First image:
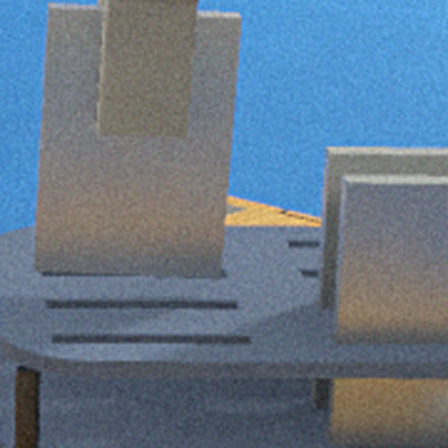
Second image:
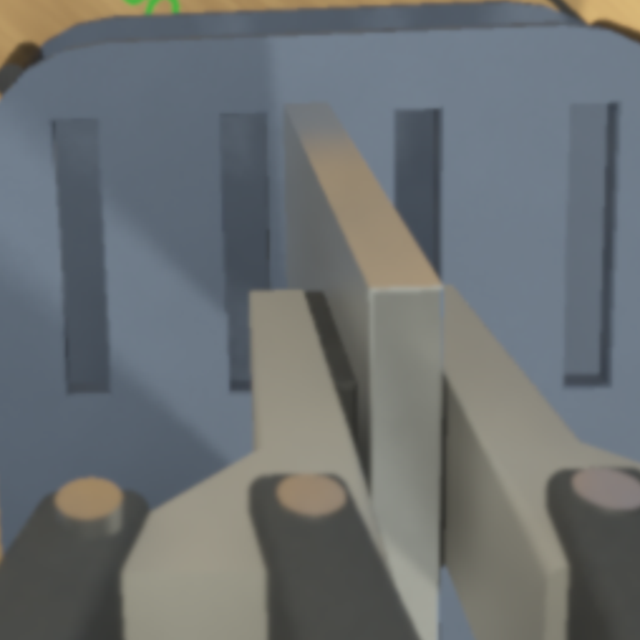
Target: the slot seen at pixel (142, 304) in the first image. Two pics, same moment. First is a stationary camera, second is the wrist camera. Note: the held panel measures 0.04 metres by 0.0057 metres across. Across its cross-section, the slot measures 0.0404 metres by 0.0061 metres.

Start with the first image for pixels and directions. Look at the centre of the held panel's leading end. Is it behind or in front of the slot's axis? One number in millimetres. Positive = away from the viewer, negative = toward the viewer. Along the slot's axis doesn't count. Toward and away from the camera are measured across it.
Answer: 7.4
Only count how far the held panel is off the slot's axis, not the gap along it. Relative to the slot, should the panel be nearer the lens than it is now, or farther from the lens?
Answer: Nearer
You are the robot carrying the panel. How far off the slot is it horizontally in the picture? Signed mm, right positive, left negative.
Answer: -3.7 mm
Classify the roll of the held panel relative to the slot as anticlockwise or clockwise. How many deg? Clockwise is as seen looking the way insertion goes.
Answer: 0°
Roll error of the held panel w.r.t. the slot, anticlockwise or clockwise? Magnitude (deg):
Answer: 0°
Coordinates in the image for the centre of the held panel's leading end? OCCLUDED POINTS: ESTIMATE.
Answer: [126, 272]
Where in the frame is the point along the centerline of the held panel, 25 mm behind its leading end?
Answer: [134, 158]
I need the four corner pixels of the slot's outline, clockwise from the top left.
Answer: [46, 299], [236, 300], [239, 308], [47, 307]
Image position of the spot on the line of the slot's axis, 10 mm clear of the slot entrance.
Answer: [144, 258]
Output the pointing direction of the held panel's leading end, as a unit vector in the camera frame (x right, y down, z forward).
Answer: [-0.07, 0.95, 0.31]
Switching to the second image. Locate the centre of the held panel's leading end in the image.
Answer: [307, 246]
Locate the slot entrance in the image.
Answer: [247, 256]
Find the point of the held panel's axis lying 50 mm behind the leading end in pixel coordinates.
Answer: [389, 467]
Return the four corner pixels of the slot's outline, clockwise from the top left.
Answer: [221, 116], [266, 114], [273, 391], [229, 392]
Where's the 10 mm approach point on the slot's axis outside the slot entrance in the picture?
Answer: [253, 285]
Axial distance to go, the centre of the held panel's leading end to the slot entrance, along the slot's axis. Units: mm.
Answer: 4.7 mm
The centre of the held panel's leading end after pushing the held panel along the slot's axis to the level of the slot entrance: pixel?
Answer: [302, 234]
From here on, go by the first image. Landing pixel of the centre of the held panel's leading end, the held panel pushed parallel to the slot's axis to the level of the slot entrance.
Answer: [125, 293]
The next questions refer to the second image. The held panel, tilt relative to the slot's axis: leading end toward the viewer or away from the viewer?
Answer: Toward
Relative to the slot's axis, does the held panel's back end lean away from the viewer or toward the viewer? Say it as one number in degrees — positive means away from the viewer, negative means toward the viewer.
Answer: 2
